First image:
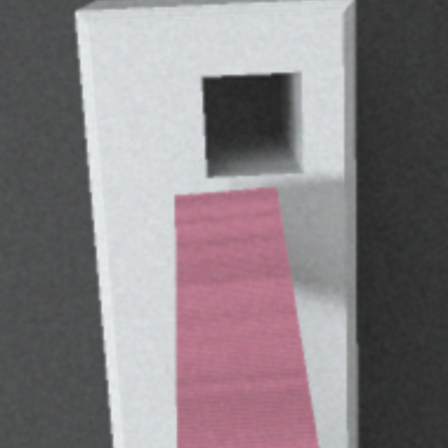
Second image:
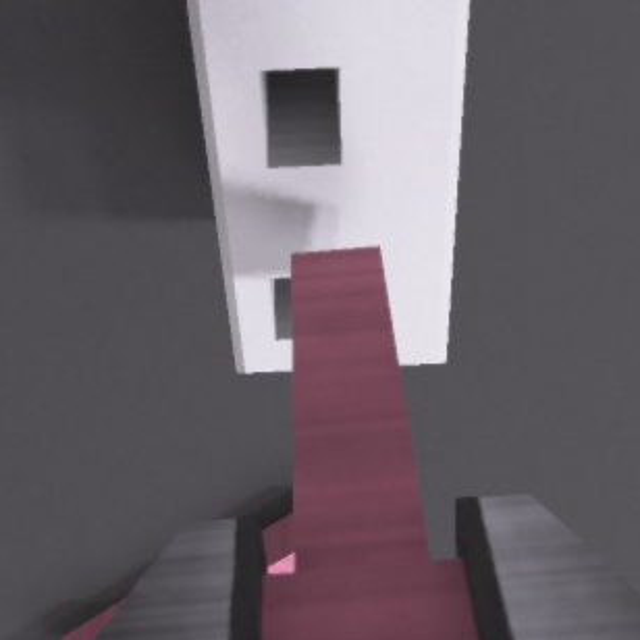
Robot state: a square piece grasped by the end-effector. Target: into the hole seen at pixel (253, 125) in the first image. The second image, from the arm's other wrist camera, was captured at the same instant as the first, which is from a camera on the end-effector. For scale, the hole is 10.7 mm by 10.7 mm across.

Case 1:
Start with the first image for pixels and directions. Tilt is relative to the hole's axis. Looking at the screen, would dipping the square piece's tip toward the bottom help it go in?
Yes

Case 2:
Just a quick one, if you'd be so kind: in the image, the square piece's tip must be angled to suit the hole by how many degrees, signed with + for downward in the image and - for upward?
+14°

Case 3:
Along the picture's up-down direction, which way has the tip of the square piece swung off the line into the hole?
Upward

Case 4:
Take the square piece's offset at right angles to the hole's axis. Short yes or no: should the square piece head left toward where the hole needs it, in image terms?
No

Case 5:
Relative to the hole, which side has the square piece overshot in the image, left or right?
Left

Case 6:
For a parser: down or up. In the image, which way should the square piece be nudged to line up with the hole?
up

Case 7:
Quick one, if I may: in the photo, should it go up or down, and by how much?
Up, 10.4 mm

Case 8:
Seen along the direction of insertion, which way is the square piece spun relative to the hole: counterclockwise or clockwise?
It's spun counterclockwise.

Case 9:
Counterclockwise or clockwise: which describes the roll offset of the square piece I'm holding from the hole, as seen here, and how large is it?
Counterclockwise, 2°.

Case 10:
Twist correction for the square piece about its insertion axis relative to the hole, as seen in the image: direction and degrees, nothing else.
clockwise 2°
